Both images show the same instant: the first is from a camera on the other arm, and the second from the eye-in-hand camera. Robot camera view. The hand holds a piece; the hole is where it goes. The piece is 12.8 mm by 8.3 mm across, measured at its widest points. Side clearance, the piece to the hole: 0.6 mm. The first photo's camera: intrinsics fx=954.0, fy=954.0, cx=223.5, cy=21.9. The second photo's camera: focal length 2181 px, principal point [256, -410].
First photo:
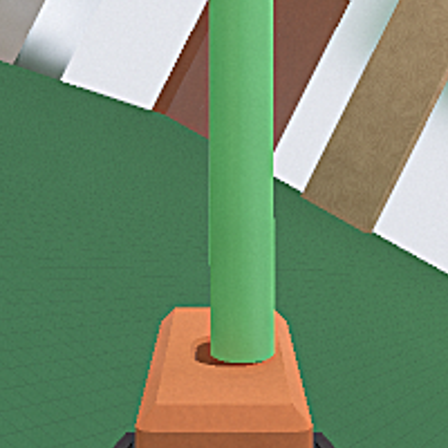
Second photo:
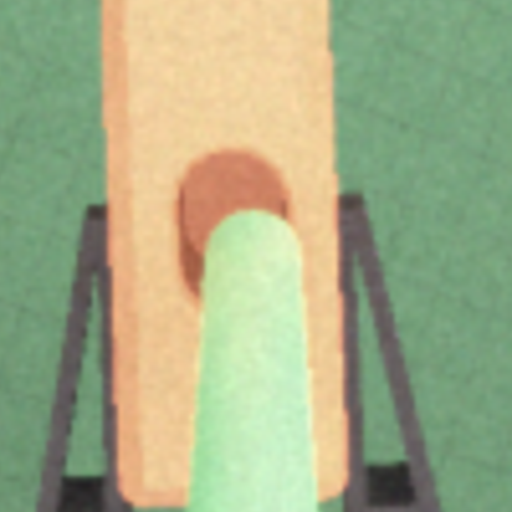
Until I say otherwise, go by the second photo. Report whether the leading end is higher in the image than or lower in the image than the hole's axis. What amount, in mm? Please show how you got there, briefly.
Leading end at [252, 284], hole at [232, 233]
Gap along the axis ≈ 1.6 mm
Pushed straight in, it lands at [252, 279]
Its miss has a component of 46.7 px down in the image
Scale that way ≈ 11.62 px/mm
Offset = 46.7 / 11.62 = 4.0 mm
Answer: lower, 4.0 mm
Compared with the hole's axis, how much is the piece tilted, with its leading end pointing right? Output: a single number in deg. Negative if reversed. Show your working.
Leading end at [252, 284]
30 mm back along its center line: [252, 414]
If it were straight, that would be at [253, 392]
The difference has a component of 0.5 px left
At about 13.72 px/mm, that's 0.5 / 13.72 = 0.0 mm
Its back end leans asin(0.0 / 30) = 0° that way
Answer: 0
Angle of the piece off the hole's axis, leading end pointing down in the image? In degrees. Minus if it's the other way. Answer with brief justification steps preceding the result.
Leading end at [252, 284]
30 mm back along its center line: [252, 414]
If it were straight, that would be at [253, 392]
The difference has a component of 22.1 px down in the image
At about 13.99 px/mm, that's 22.1 / 13.99 = 1.6 mm
Its back end leans asin(1.6 / 30) = 3° that way, so its leading end points up in the image
Answer: -3
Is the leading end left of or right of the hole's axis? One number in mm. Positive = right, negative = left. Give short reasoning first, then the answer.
Leading end at [252, 284], hole at [232, 233]
Gap along the axis ≈ 1.6 mm
Pushed straight in, it lands at [252, 279]
Its miss has a component of 20.4 px right
Scale that way ≈ 11.44 px/mm
Offset = 20.4 / 11.44 = 1.8 mm
Answer: +1.8
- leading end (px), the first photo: [242, 345]
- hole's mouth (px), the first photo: [230, 349]
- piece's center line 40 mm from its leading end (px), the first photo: [241, 42]
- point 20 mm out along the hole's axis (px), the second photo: [230, 293]
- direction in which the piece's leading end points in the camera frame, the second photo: [0.00, 0.00, 1.00]
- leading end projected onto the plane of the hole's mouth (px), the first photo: [242, 358]
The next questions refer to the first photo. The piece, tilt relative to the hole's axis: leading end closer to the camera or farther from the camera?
farther
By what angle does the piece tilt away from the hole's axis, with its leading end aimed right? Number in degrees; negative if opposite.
0
